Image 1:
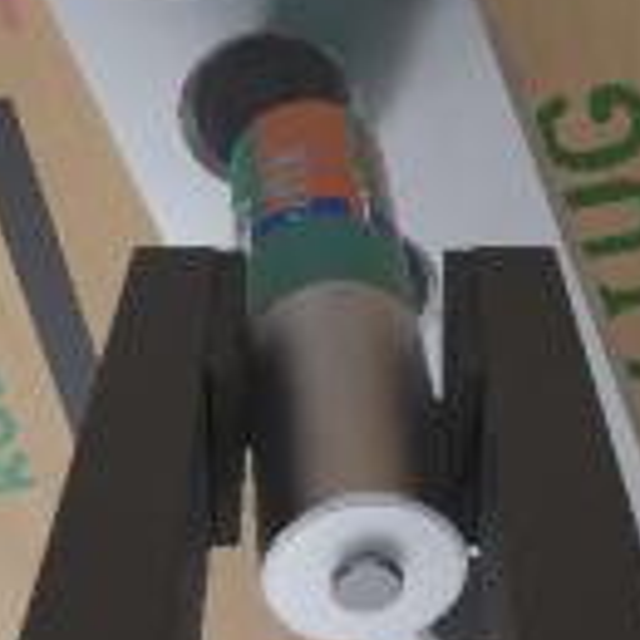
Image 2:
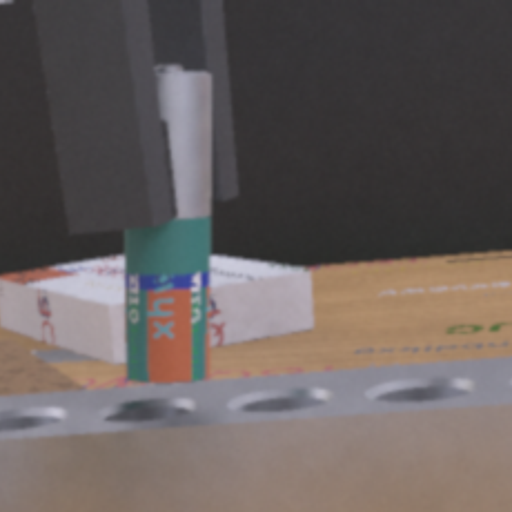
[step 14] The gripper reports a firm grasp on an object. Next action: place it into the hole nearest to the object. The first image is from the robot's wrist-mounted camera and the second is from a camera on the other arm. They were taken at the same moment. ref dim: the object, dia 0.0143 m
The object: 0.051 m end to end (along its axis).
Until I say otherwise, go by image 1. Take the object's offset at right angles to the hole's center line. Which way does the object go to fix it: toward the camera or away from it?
Toward the camera, 2.8 mm.
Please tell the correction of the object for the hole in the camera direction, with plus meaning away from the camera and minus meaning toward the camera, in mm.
-2.8 mm
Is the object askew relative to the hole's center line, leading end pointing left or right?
Left
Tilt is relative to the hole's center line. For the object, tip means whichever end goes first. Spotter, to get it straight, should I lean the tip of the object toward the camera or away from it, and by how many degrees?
Away from the camera, 3°
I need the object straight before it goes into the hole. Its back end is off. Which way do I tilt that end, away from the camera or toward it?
Toward the camera.
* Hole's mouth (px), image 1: [272, 113]
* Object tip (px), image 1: [306, 164]
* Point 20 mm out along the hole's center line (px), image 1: [269, 227]
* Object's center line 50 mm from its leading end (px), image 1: [365, 575]
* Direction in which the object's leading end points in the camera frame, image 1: [-0.10, -0.47, 0.88]
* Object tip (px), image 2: [167, 378]
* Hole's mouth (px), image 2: [146, 409]
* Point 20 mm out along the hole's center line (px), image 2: [135, 293]
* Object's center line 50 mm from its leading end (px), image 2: [167, 74]
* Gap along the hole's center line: 4.7 mm
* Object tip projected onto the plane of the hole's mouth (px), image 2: [170, 405]
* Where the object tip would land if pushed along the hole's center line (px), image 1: [306, 139]
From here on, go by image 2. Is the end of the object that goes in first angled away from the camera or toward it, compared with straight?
toward
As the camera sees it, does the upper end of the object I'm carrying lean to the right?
Yes
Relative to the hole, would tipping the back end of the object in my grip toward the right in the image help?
No
